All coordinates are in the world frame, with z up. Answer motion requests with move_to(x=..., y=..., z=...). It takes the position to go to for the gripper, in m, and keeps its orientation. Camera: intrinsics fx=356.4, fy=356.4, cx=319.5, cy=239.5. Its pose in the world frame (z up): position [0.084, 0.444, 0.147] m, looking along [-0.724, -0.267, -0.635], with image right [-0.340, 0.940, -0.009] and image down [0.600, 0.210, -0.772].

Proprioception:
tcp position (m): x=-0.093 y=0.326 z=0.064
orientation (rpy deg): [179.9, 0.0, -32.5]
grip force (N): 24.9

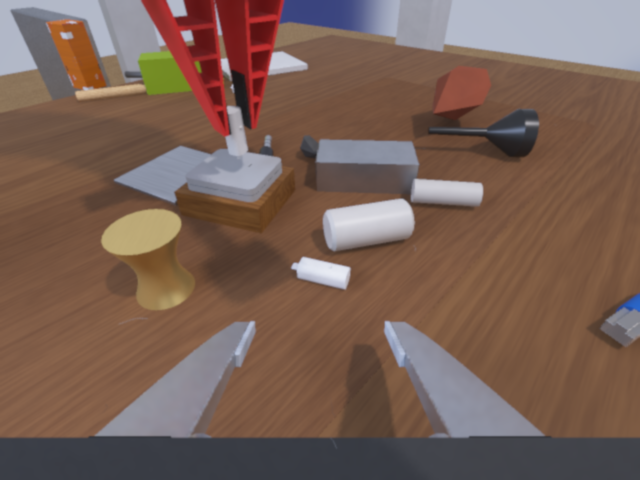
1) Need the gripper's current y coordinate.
0.326 m

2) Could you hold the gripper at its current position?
move_to(x=-0.093, y=0.326, z=0.064)
